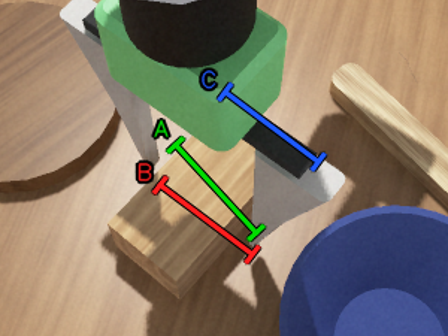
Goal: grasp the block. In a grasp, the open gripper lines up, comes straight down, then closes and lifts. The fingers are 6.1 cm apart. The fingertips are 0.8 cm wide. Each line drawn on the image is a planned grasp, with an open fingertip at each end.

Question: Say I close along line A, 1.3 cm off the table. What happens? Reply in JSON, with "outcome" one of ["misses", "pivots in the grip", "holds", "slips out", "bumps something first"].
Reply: {"outcome": "holds"}
